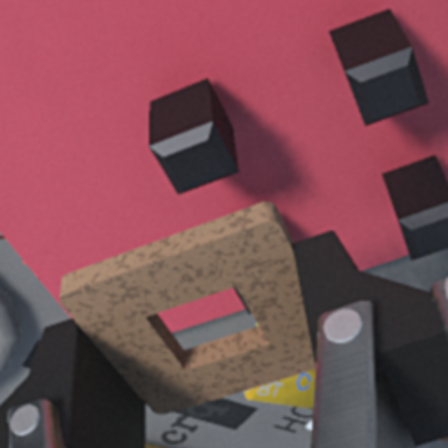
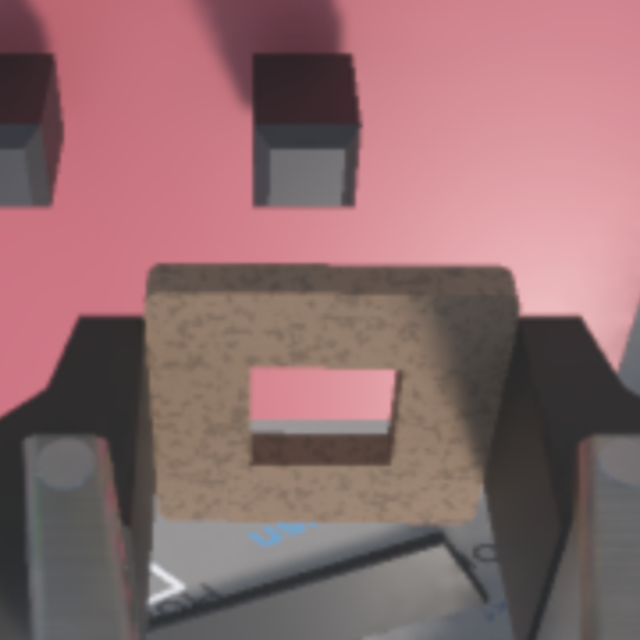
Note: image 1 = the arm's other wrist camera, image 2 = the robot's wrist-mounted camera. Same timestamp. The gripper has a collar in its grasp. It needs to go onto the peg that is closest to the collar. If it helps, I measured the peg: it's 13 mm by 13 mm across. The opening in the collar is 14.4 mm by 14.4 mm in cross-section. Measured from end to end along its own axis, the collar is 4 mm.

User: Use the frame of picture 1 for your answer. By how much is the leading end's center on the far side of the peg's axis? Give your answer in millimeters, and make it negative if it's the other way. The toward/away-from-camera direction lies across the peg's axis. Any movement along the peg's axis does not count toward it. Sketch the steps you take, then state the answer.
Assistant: Picture 1: leading end at (207, 310), peg at (195, 166)
Picture 2: leading end at (321, 386), peg at (306, 178)
Let g be the gap along the axis, d the offset away from picture 1's camera, and s the offset to the right in picture 1
s ≈ 0.5 mm
In picture 1 it looks 22.3 mm out along the axis: 0.6 g + 0.8 d = 22.3
In picture 2 it looks 21.0 mm out along the axis: 0.62 g - 0.7 d - 0.35 s = 21.0
Solving: g = 35.5 mm, d = 1.2 mm
Final answer: +1.2
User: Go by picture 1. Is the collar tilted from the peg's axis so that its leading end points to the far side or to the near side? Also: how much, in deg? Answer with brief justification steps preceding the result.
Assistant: If it were straight, the collar would be seen about 48° from end-on
It's seen about 48° from end-on
Its tail end leans 48 - 48 = 0°
Final answer: 0 deg
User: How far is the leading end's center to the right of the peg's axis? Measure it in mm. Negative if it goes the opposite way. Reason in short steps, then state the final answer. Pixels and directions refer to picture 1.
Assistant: Leading end at (207, 310), peg at (195, 166)
Gap along the axis ≈ 35.4 mm
Pushed straight on, it lands at (198, 171)
Its miss has a component of 2.7 px right
Scale that way ≈ 5.32 px/mm
Offset = 2.7 / 5.32 = 0.5 mm
Final answer: +0.5
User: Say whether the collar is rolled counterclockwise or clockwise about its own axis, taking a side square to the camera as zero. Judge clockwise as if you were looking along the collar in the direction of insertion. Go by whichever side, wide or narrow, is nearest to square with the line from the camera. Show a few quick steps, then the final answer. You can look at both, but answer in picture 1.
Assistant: Across its leading end, its midline runs from (111, 341) to (310, 275)
Square to the camera, that would run from (99, 318) to (315, 300)
So it's rolled about 20° counterclockwise
Final answer: counterclockwise
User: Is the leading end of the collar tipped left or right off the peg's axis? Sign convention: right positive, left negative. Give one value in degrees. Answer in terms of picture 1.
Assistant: -1
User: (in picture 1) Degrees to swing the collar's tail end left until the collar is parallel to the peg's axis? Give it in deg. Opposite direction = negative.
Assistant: +1
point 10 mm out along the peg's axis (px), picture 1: (197, 199)
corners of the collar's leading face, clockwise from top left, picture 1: (57, 276), (272, 197), (340, 339), (156, 396)
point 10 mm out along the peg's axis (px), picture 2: (310, 231)
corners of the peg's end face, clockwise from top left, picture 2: (270, 148), (345, 148), (341, 206), (269, 206)
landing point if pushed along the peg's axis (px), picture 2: (306, 169)
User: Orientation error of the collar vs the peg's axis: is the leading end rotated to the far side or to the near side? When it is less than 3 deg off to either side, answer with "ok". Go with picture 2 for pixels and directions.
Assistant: ok
